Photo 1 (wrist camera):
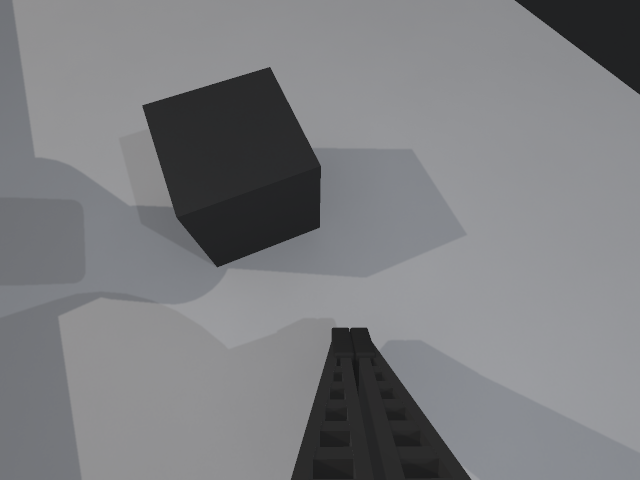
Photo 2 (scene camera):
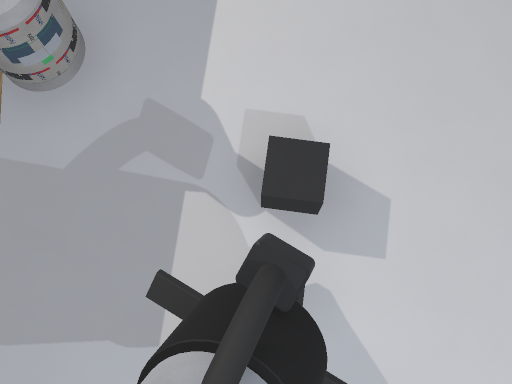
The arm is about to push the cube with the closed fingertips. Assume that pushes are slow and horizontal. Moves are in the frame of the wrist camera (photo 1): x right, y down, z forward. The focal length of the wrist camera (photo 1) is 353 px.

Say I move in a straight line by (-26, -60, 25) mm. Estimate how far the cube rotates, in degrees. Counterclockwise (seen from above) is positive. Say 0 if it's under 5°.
40

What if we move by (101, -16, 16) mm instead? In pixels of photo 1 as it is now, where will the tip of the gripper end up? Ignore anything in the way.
(630, 294)

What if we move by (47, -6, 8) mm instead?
(490, 327)
